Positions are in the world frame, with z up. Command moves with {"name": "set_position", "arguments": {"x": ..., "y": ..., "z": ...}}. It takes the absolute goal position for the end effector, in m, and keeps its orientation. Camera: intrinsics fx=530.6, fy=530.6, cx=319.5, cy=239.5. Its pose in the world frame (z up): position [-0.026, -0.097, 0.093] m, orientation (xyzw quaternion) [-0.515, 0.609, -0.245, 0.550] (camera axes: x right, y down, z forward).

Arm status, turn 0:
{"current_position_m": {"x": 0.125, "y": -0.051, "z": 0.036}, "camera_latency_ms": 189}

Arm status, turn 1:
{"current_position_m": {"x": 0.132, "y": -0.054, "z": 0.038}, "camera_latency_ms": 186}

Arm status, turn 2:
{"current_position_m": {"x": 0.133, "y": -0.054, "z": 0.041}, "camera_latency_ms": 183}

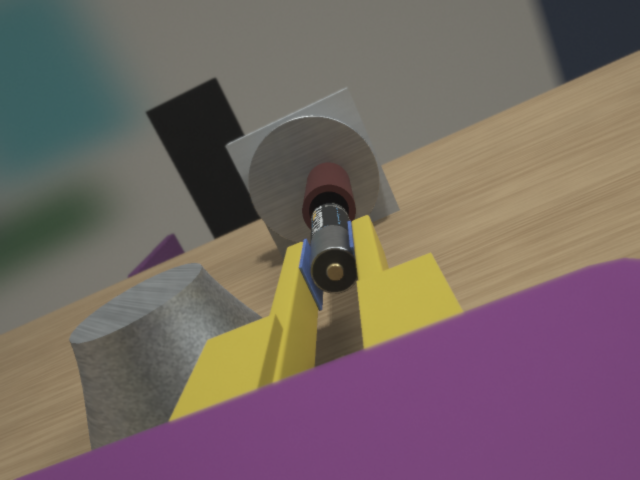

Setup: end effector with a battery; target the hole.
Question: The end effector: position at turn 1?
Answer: {"x": 0.132, "y": -0.054, "z": 0.038}

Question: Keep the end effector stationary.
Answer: {"name": "set_position", "arguments": {"x": 0.133, "y": -0.054, "z": 0.041}}

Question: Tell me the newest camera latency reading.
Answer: 183 ms

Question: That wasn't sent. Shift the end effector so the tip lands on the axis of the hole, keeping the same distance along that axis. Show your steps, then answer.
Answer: Now at {"x": 0.133, "y": -0.054, "z": 0.041}
Move by {"x": 0.000, "y": 0.000, "z": 0.002}
x: 0.133 + 0.000 = 0.133
y: -0.054 + 0.000 = -0.054
z: 0.041 + 0.002 = 0.043
Answer: {"name": "set_position", "arguments": {"x": 0.133, "y": -0.054, "z": 0.043}}
